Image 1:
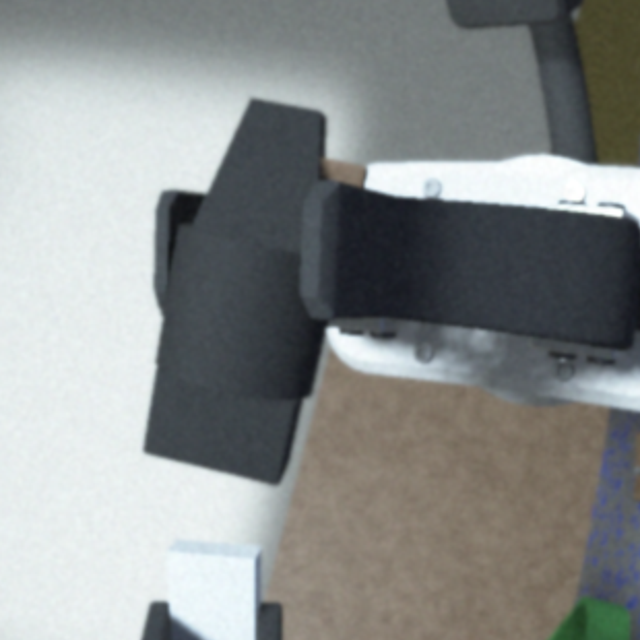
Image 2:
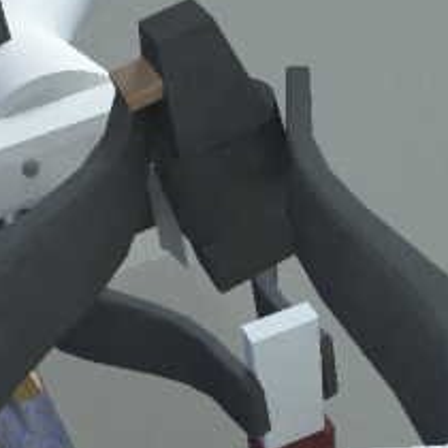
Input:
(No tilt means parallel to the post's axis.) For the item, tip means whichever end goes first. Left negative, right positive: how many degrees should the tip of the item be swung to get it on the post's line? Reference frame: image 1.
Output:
11°
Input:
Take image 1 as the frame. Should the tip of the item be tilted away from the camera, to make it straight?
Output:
No
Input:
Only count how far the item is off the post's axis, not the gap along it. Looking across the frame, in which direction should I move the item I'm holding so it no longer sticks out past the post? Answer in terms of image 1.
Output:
To the left.
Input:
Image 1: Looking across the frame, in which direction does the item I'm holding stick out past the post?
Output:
To the right.
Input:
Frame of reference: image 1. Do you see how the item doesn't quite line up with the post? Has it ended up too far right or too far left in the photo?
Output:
It's ended up too far right.
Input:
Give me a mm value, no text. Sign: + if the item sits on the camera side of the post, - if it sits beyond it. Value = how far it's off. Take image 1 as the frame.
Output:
3.9
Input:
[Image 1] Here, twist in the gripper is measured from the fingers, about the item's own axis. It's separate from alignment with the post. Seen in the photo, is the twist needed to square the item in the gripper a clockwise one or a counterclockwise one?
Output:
It's a clockwise twist.
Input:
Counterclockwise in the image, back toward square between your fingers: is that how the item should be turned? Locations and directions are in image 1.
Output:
No
